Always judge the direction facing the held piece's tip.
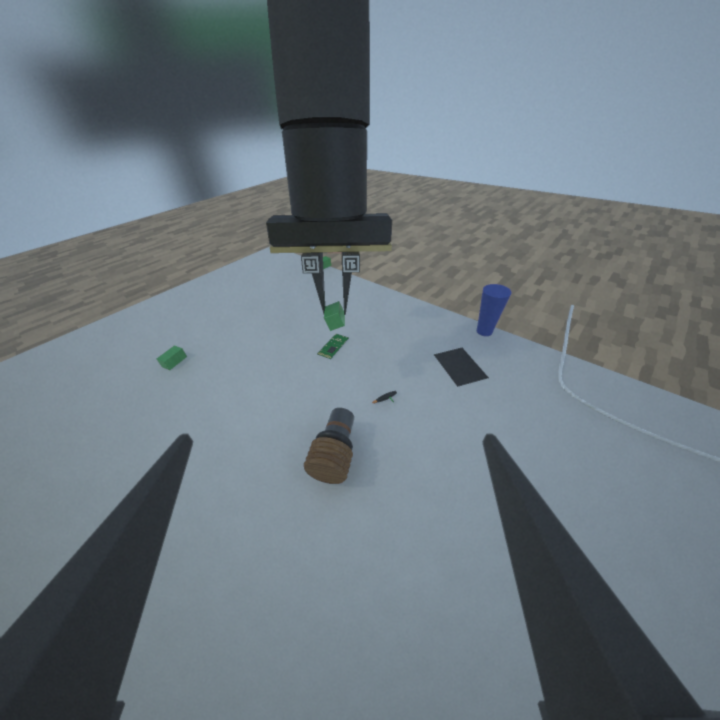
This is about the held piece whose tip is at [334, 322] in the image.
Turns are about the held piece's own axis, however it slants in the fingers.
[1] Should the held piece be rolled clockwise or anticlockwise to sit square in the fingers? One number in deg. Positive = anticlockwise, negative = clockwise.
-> -21
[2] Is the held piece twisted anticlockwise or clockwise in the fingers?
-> anticlockwise
